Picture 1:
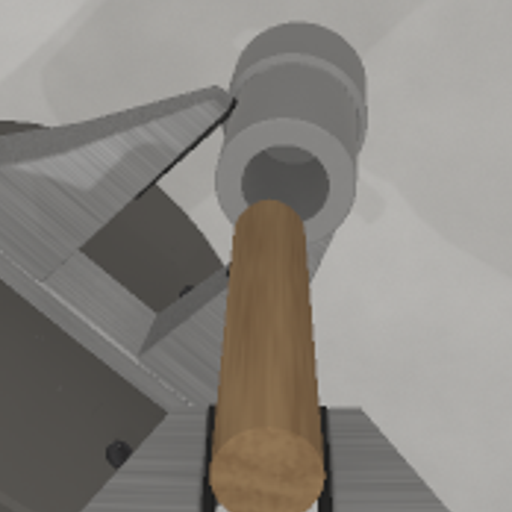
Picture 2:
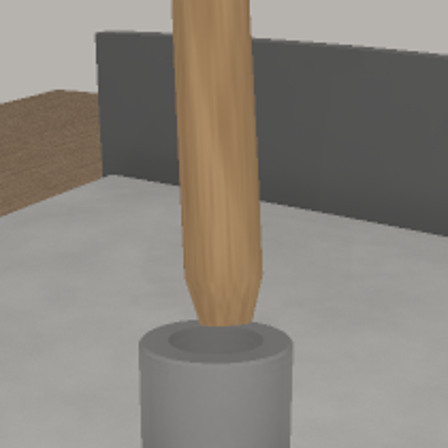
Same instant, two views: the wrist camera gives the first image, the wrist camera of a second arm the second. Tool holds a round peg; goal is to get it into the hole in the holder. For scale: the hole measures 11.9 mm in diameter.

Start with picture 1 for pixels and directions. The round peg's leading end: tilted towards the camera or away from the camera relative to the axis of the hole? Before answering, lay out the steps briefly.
Leading end at [269, 221]
50 mm back along its center line: [268, 390]
If it were straight, that would be at [230, 455]
The difference has a component of 65.6 px towards the camera
At about 8.4 px/mm, that's 65.6 / 8.4 = 7.8 mm
Its back end leans asin(7.8 / 50) = 9° that way, so its leading end points away from the camera
Answer: Away

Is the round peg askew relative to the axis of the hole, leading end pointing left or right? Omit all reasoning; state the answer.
Left

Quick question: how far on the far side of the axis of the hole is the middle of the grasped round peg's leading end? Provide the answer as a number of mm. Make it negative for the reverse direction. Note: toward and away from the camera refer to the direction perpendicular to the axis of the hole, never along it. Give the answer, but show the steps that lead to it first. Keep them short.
Picture 1: leading end at [269, 221], hole at [285, 185]
Picture 2: leading end at [225, 322], hole at [215, 339]
Let g be the gap along the axis, d the offset away from picture 1's camera, and s the offset to the right in picture 1
s ≈ -1.4 mm
In picture 1 it looks 5.0 mm out along the axis: 0.43 g + 0.9 d + 0.01 s = 5.0
In picture 2 it looks 2.0 mm out along the axis: 0.95 g - 0.25 d + 0.17 s = 2.0
Solving: g = 3.4 mm, d = 3.9 mm
Answer: 3.9
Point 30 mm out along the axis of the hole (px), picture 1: [268, 299]
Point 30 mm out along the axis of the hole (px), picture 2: [215, 92]
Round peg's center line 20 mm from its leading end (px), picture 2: [217, 152]
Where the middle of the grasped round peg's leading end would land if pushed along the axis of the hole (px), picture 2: [225, 349]
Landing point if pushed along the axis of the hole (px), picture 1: [271, 210]

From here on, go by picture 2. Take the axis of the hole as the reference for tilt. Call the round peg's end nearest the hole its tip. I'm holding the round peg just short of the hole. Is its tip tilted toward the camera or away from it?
Toward the camera.

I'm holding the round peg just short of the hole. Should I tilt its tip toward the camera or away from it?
Away from the camera.

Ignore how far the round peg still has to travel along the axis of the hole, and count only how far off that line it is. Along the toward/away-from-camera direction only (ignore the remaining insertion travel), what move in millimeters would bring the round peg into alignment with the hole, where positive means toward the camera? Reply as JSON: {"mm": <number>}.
{"mm": -4.0}

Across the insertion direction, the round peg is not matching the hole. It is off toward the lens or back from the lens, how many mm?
Toward the lens, 4.0 mm.
